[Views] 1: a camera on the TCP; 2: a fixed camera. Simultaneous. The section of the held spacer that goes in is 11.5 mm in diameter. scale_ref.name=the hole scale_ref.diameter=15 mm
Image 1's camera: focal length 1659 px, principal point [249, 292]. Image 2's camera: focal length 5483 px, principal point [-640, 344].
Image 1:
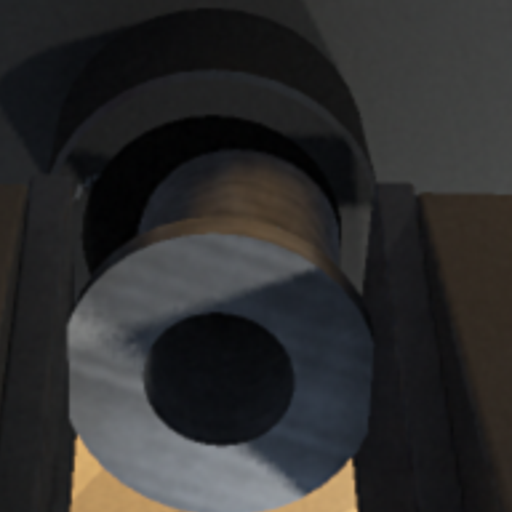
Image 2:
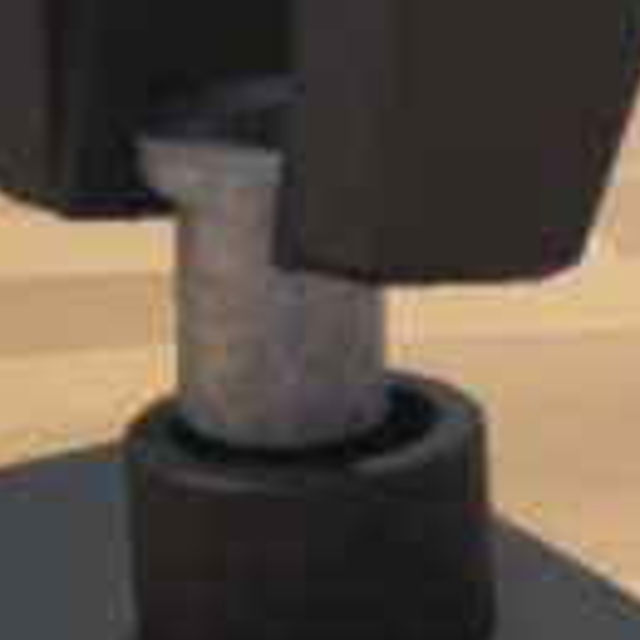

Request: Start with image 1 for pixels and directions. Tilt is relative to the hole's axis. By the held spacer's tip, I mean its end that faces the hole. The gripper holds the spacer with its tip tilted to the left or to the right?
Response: The tip is tilted to the right.

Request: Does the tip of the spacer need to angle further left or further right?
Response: Further left

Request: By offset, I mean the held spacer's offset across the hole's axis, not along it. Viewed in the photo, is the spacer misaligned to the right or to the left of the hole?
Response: Right

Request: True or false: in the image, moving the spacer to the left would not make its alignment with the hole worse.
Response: True
